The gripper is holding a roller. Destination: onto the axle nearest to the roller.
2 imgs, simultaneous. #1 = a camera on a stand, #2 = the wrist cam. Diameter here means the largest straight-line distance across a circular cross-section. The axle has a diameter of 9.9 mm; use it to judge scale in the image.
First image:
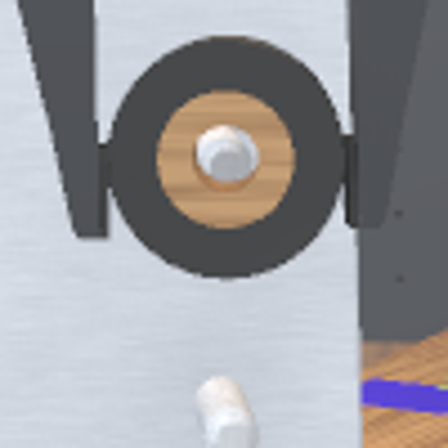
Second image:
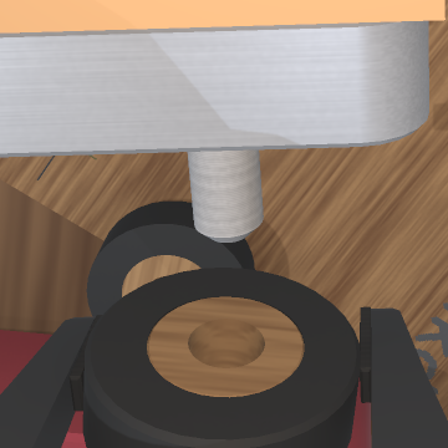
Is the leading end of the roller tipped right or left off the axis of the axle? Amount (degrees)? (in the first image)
right, 8°
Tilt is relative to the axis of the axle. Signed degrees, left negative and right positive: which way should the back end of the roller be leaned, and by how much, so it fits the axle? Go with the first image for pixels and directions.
+8°
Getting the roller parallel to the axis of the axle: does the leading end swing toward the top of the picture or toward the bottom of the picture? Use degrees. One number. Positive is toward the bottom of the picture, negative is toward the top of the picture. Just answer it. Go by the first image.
+1
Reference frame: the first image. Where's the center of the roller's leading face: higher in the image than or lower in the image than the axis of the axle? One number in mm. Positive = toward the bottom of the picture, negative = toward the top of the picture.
-5
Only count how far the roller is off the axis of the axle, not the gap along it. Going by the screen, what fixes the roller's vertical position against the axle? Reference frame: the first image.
Bring it lower
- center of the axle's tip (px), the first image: [226, 166]
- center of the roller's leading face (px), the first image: [228, 150]
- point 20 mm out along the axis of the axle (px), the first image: [237, 181]
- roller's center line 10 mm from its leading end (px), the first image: [225, 158]
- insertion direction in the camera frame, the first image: [-0.09, 0.04, 1.00]
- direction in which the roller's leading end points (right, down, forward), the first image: [0.05, 0.03, 1.00]
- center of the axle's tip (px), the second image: [230, 232]
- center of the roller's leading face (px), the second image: [226, 342]
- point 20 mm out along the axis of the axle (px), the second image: [239, 350]
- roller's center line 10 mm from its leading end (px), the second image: [222, 399]
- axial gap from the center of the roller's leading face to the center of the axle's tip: 15 mm
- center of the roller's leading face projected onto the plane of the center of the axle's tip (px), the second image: [218, 249]
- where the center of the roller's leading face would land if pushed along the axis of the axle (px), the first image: [220, 139]
